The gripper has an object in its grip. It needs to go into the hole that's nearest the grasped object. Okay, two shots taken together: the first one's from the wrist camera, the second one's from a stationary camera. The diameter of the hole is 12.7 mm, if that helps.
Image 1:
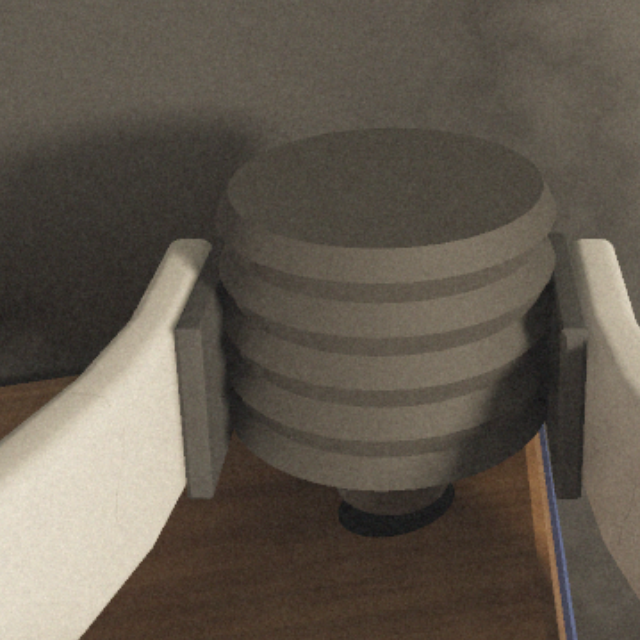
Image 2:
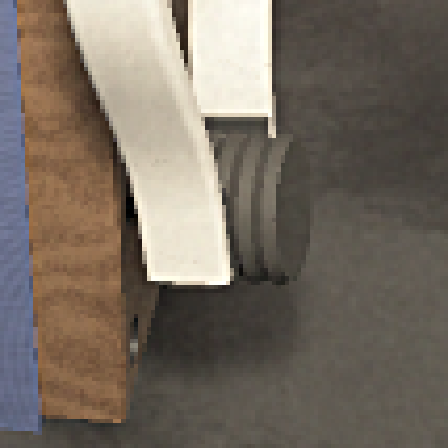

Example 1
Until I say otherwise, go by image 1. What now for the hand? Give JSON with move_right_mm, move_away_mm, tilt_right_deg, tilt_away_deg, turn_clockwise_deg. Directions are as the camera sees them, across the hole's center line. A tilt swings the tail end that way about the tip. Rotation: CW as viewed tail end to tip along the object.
{"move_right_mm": -0.1, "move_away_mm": -0.1, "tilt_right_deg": -8, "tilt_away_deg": 8, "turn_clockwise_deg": 0}
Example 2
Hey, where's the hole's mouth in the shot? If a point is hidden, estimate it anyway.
(396, 502)
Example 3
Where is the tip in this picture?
(392, 479)
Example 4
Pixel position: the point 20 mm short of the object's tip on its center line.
(389, 311)
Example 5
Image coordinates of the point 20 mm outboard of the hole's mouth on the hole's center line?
(362, 329)
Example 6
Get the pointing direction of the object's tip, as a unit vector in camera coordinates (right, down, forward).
[0.00, 0.95, 0.32]
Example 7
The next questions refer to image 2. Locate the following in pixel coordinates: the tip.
(142, 203)
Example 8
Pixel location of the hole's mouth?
(130, 202)
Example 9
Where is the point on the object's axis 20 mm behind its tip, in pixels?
(229, 206)
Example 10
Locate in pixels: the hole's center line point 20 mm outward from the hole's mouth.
(220, 207)
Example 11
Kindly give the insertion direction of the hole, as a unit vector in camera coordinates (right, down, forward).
[-0.96, -0.05, 0.29]
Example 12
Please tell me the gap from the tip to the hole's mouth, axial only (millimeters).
3
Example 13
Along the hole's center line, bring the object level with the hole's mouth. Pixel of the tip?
(130, 202)
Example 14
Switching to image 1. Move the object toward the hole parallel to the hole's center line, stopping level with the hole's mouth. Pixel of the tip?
(396, 501)
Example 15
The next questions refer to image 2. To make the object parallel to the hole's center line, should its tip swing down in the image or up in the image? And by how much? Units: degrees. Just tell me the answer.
0.8 degrees up
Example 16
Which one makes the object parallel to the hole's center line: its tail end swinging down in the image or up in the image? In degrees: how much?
0.8 degrees down
